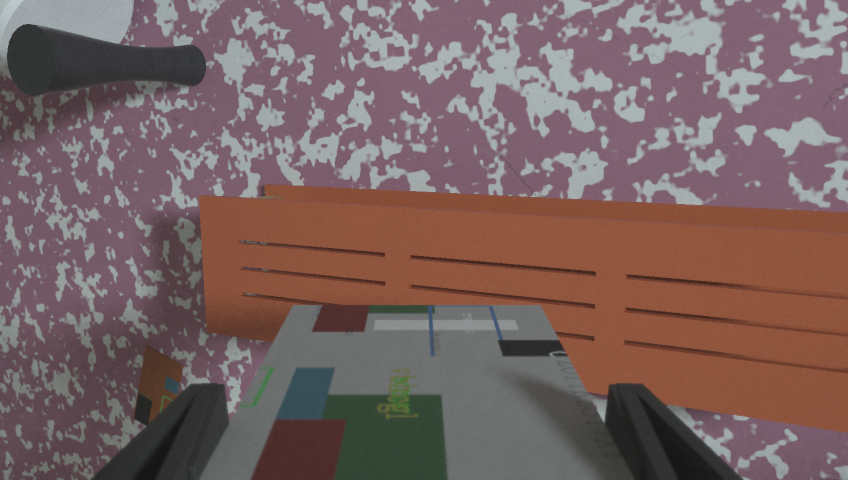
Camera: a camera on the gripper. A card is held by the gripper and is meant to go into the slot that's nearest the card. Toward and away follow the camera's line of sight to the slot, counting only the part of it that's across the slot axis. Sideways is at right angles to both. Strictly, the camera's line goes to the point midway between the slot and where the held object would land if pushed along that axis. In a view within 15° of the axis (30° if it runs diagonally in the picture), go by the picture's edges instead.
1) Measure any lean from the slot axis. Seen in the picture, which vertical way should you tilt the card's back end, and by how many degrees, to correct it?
Up, 14°
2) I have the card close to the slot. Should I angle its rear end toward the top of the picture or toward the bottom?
Top
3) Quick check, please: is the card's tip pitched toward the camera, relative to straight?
No
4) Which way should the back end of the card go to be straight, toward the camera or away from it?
Away from the camera, by 23°.
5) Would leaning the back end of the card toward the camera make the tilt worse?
Yes
